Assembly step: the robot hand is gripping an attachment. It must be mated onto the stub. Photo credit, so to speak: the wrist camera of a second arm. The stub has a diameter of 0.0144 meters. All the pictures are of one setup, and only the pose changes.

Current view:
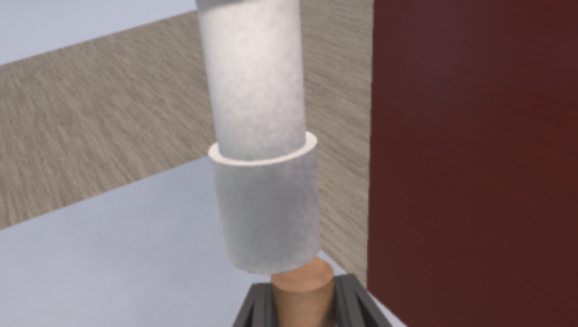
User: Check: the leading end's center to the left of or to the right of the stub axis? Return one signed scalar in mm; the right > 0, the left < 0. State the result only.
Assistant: -5.9
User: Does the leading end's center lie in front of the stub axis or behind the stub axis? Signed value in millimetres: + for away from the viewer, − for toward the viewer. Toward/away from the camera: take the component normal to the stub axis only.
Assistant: 2.5
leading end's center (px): (272, 249)

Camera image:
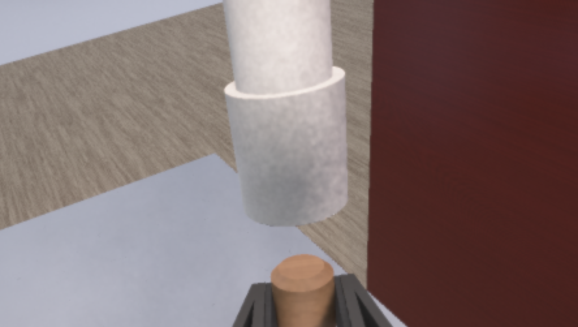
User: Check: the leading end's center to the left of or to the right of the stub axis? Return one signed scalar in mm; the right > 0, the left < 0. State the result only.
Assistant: 0.0
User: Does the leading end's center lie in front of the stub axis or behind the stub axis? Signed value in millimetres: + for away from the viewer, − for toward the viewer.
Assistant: 0.0
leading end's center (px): (295, 202)

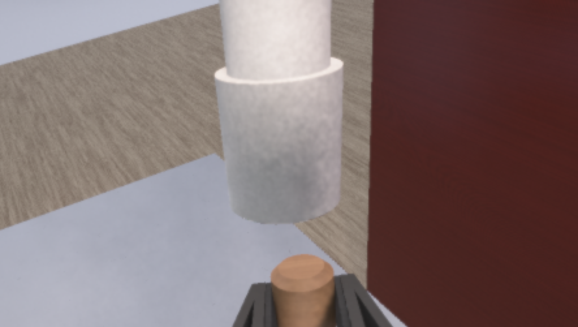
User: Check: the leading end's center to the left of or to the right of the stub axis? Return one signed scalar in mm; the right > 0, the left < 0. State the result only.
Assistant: -2.1
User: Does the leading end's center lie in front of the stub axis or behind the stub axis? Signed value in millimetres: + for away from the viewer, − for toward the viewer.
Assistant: -4.9
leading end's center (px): (284, 200)

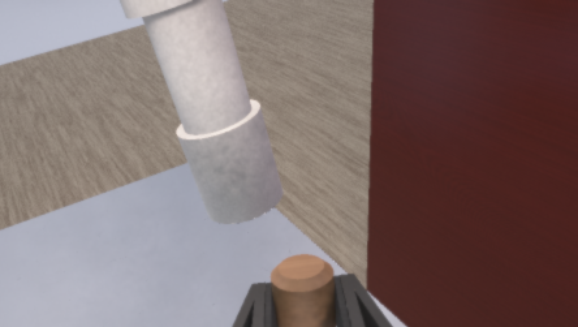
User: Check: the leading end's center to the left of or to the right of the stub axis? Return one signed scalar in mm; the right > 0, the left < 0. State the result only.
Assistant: -11.6
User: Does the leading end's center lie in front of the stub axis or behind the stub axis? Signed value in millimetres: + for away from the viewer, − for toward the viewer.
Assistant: 31.3
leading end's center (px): (245, 202)

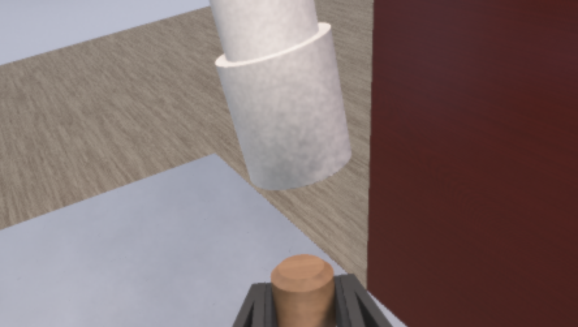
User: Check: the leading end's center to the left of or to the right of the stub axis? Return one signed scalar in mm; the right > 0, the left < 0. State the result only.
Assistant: 1.7
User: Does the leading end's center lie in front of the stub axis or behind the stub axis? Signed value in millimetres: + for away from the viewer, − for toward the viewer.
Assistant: 5.8
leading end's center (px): (300, 165)

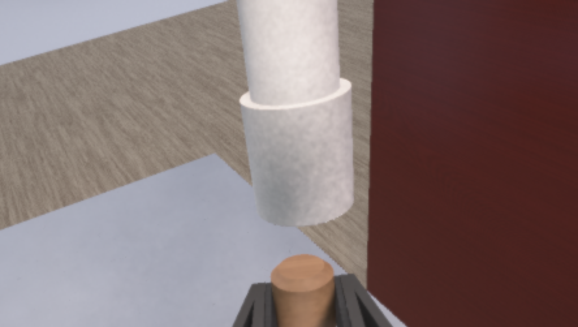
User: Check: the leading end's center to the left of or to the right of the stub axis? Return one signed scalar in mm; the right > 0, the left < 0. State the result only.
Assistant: 1.9
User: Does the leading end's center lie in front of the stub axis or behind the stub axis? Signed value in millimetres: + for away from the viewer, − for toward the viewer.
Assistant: 6.8
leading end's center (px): (304, 204)
